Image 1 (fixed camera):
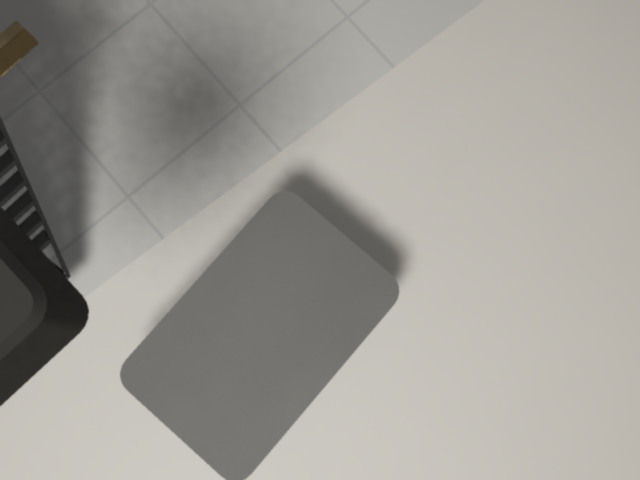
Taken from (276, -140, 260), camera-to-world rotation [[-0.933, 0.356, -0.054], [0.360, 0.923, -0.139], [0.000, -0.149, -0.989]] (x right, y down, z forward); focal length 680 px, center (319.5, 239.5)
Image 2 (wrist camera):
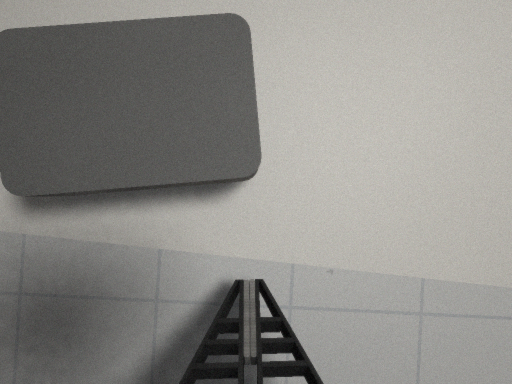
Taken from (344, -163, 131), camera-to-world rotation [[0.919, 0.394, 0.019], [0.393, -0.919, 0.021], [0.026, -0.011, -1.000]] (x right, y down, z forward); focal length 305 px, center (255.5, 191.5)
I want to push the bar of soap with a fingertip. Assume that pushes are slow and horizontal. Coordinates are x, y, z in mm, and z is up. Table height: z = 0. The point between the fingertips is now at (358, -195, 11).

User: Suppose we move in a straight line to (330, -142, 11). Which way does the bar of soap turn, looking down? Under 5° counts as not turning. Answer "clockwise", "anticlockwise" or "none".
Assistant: anticlockwise

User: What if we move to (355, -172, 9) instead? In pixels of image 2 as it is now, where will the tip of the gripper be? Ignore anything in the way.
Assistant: (264, 226)

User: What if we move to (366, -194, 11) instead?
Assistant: (269, 290)

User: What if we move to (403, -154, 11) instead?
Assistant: (394, 232)
